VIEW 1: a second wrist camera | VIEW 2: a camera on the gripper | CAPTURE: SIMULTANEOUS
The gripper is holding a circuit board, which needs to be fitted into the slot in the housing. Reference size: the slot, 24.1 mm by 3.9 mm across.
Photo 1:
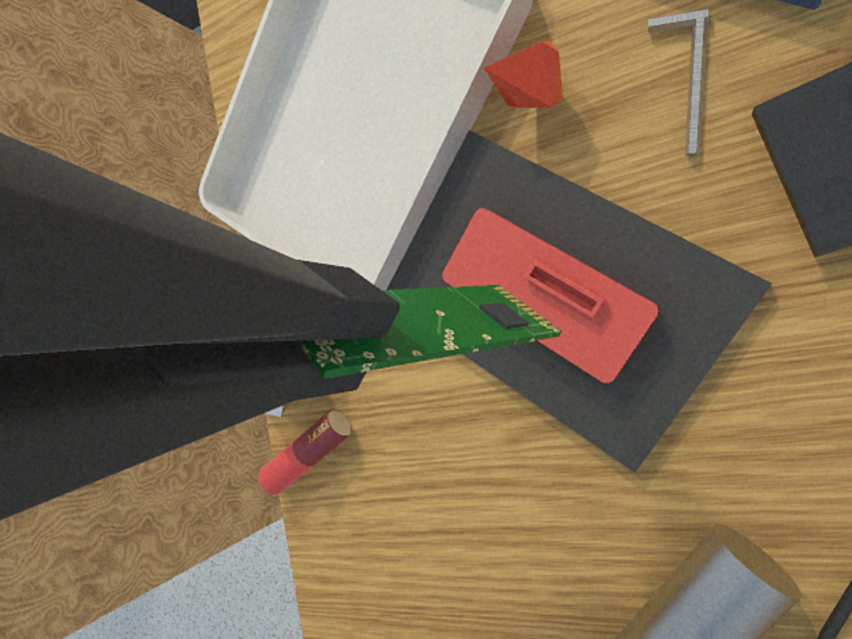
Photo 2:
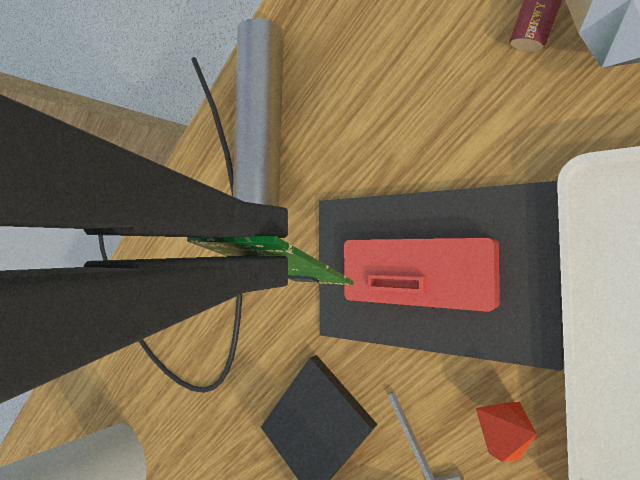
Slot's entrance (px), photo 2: (394, 283)
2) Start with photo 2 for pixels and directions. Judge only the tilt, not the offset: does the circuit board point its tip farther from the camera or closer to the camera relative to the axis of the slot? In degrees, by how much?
Farther, 18.0 degrees
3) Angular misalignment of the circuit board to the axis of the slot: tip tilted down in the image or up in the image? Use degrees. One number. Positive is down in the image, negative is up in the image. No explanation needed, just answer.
9.5
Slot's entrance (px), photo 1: (562, 288)
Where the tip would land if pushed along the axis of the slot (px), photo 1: (567, 306)
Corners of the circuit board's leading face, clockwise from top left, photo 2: (297, 277), (353, 280), (353, 285), (296, 281)
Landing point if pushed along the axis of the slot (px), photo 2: (385, 273)
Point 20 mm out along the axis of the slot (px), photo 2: (374, 287)
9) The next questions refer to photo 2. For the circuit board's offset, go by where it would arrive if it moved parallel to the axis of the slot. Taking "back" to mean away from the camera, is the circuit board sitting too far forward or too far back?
too far back
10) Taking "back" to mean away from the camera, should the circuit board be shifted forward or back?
forward
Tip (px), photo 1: (528, 309)
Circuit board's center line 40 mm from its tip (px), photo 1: (411, 321)
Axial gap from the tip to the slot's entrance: 50 mm
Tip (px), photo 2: (324, 281)
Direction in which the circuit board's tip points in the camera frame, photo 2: [0.31, 0.23, 0.92]
